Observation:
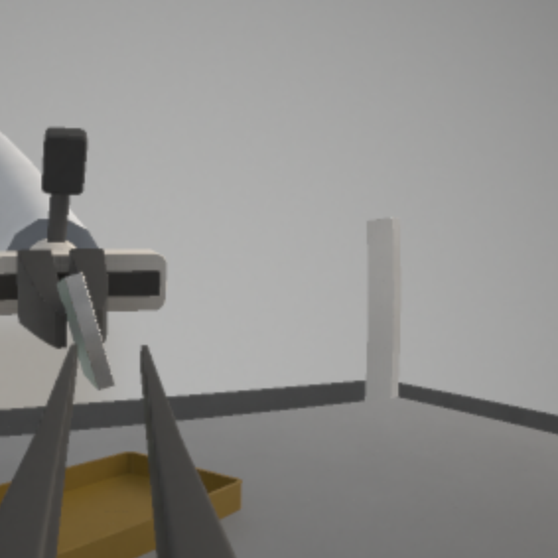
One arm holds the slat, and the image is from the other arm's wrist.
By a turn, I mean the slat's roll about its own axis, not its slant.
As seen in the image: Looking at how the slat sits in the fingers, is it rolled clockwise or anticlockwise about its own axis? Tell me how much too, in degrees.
15 deg anticlockwise

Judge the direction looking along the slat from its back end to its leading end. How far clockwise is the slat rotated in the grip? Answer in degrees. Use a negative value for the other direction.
15
